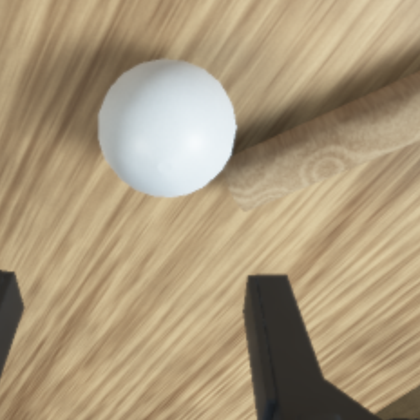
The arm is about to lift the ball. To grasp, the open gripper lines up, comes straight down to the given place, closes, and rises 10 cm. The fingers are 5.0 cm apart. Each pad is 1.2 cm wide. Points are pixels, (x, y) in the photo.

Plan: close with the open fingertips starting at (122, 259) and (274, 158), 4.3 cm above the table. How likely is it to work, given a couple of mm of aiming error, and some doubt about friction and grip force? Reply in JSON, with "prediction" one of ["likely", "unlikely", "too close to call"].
{"prediction": "unlikely"}
